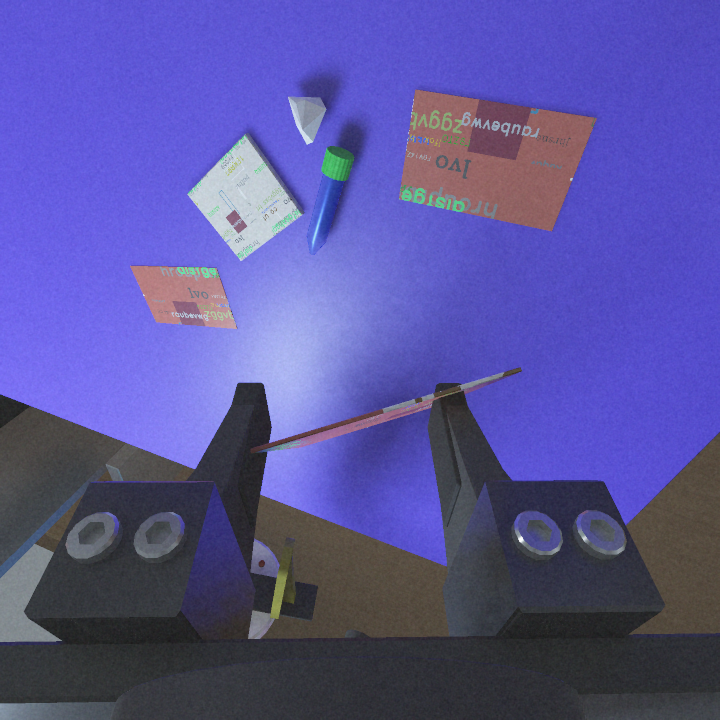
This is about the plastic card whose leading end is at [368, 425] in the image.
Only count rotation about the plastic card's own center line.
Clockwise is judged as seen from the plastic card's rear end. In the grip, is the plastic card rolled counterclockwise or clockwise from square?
Counterclockwise
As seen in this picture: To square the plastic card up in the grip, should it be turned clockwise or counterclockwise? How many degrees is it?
Clockwise, 17°
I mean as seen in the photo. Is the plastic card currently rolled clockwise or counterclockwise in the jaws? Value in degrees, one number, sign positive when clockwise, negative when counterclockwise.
-17
